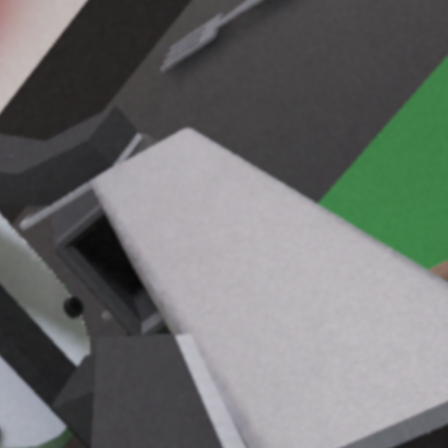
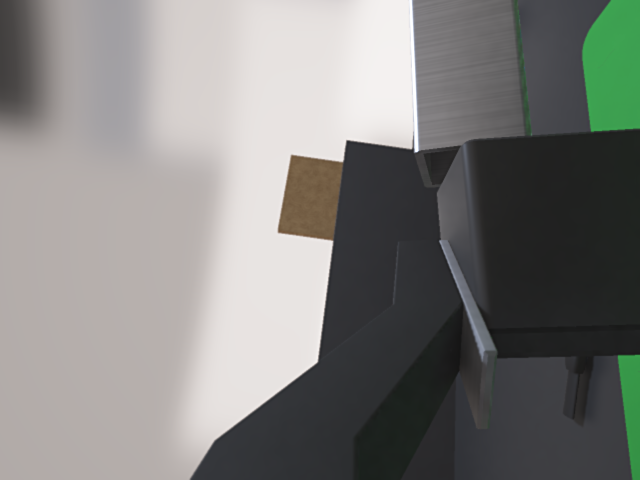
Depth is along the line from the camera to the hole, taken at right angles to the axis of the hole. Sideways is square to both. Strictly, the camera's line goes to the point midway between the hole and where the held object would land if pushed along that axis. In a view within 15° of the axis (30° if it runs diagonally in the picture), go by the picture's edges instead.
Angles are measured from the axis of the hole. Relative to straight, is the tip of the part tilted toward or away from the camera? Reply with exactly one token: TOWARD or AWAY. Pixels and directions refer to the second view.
TOWARD
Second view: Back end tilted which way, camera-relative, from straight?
Away from the camera.
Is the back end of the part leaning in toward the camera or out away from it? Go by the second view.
away
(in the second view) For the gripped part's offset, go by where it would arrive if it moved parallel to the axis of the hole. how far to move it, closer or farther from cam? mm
closer, 4 mm
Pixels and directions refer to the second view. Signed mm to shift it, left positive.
-7 mm
